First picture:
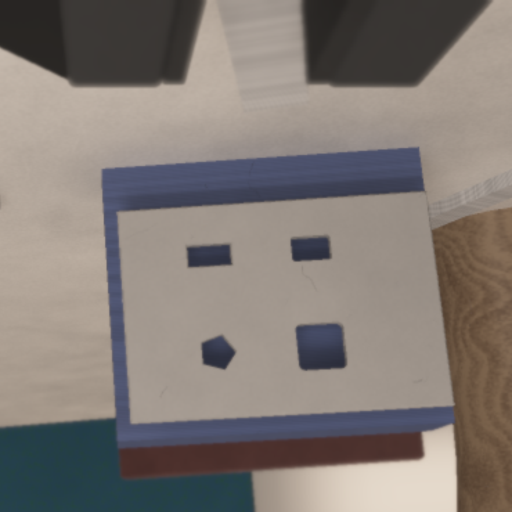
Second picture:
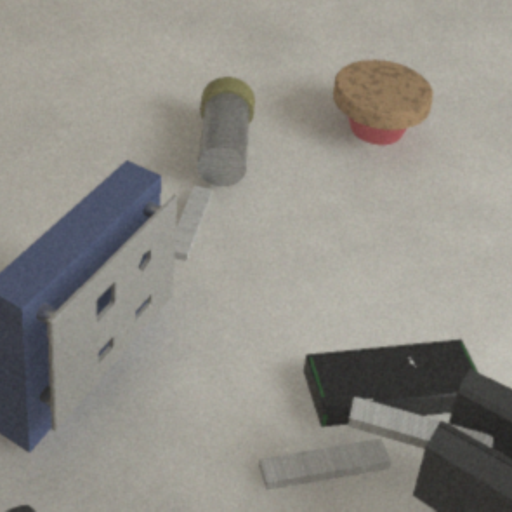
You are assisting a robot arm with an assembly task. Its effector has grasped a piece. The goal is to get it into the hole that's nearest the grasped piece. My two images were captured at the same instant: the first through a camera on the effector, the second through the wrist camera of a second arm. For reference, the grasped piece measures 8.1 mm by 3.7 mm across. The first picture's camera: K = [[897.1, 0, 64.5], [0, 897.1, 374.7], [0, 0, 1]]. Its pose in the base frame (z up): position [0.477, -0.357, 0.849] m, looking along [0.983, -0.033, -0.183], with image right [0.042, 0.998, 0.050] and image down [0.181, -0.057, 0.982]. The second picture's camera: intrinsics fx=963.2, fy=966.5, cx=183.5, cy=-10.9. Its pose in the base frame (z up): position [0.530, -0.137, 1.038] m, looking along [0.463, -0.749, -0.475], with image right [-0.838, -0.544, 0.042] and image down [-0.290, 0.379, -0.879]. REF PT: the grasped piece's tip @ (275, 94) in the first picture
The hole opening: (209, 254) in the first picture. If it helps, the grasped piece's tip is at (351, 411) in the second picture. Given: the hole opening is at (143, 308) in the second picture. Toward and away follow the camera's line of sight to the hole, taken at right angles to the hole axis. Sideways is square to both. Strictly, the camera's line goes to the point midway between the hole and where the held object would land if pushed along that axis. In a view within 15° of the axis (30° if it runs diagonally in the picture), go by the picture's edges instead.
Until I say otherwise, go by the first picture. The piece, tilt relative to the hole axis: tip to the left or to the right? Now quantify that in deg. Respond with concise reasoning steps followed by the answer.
Tip at (275, 94)
20 mm back along its center line: (262, 12)
If it were straight, that would be at (309, 3)
The difference has a component of 41.1 px to the left
At about 9.38 px/mm, that's 41.1 / 9.38 = 4.4 mm
Its tail end leans asin(4.4 / 20) = 13° that way, so its tip points to the right
Answer: 13 degrees right
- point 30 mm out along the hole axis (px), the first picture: (227, 202)
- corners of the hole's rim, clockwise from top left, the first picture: (186, 245), (230, 242), (232, 264), (188, 266)
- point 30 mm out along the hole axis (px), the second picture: (220, 348)
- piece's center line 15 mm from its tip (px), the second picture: (402, 426)
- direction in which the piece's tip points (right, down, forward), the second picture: [-0.95, -0.17, 0.26]
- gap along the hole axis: 75.1 mm
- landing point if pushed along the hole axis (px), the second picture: (143, 301)
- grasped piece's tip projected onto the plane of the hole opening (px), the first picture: (212, 268)
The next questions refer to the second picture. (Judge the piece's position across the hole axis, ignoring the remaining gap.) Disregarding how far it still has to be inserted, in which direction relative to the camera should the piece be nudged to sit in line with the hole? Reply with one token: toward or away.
away
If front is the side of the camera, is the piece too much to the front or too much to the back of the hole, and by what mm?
Too much to the front, 2.6 mm.
